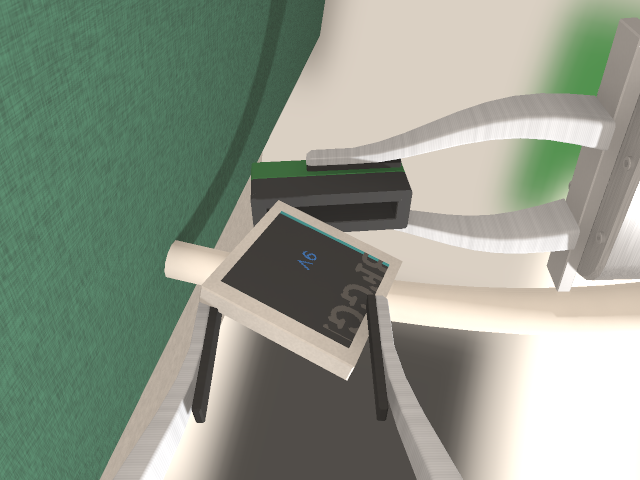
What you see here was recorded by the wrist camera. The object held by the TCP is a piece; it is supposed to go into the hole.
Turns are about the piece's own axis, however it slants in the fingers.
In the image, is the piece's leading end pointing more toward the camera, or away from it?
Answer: Away
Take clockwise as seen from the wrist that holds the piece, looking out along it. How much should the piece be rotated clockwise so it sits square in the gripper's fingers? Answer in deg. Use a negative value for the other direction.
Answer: -16
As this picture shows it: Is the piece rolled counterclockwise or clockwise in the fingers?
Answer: Clockwise
